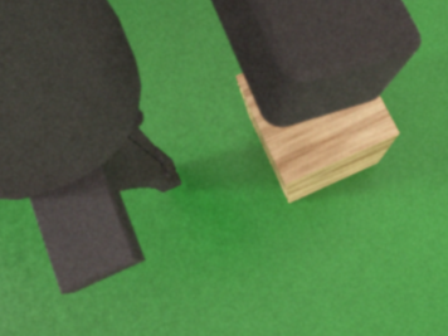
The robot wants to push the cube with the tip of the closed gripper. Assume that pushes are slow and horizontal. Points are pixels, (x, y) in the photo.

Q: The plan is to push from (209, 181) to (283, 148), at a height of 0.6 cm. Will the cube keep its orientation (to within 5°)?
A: Yes.
